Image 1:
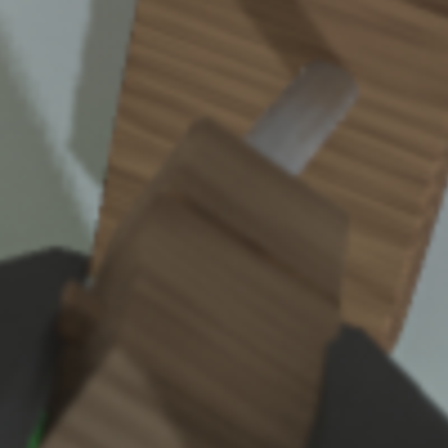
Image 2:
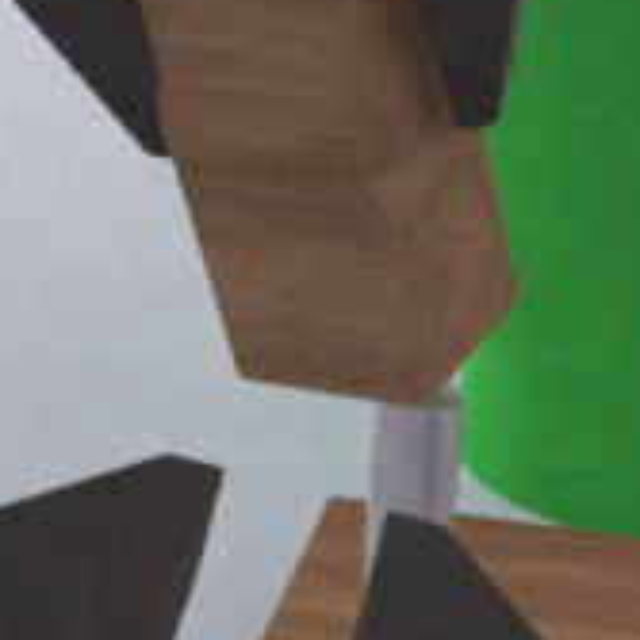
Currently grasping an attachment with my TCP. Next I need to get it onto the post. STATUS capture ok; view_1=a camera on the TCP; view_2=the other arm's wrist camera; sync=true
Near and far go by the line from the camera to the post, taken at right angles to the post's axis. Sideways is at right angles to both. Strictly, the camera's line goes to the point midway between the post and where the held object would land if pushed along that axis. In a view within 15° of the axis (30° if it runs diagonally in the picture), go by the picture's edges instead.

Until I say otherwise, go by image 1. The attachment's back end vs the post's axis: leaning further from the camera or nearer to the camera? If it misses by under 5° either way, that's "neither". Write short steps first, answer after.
Leading end at [231, 225]
30 mm back along its center line: [193, 359]
If it were straight, that would be at [101, 387]
The difference has a component of 68.1 px nearer to the camera
At about 8.49 px/mm, that's 68.1 / 8.49 = 8.0 mm
Its back end leans asin(8.0 / 30) = 15° that way, so its leading end points further from the camera
Final answer: Nearer

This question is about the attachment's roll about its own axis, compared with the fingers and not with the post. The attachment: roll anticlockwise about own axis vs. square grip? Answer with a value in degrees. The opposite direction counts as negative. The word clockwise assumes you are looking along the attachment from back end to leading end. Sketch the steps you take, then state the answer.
Across its leading end, its midline runs from [155, 173] to [307, 276]
Square in the fingers, that would run from [142, 201] to [321, 249]
So it's rolled about 21° clockwise
Final answer: -21

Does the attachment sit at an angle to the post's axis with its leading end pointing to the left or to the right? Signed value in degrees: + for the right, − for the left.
-9

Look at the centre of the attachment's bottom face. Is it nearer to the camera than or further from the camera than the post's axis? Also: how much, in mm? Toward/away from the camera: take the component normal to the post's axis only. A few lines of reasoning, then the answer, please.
Image 1: leading end at [231, 225], post at [222, 213]
Image 2: leading end at [380, 337], post at [420, 393]
Let g be the gap along the axis, d the offset away from image 1's camera, and s the offset to the right in image 1
s ≈ 1.6 mm
In image 1 it looks 0.4 mm out along the axis: 0.6 g + 0.8 d - 0.01 s = 0.4
In image 2 it looks 4.4 mm out along the axis: 0.9 g + 0.37 d + 0.22 s = 4.4
Solving: g = 6.2 mm, d = -4.1 mm
Final answer: 4.1 mm nearer

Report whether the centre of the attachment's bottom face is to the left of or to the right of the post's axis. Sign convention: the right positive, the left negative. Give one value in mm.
1.6

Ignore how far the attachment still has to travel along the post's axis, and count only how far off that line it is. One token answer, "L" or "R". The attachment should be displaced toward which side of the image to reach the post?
L

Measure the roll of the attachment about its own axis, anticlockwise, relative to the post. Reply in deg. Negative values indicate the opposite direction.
-21

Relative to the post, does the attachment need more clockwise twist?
No.

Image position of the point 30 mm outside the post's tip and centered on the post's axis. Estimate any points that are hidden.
[97, 364]

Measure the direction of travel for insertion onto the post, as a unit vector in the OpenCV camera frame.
[0.30, -0.40, 0.87]

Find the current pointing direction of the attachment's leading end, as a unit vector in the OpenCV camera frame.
[0.02, -0.30, 0.95]

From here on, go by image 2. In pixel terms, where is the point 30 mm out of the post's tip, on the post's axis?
[443, 57]

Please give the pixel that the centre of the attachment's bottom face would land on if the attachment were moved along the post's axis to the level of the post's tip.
[376, 405]

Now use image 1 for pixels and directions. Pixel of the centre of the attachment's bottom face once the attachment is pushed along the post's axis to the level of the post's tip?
[254, 197]
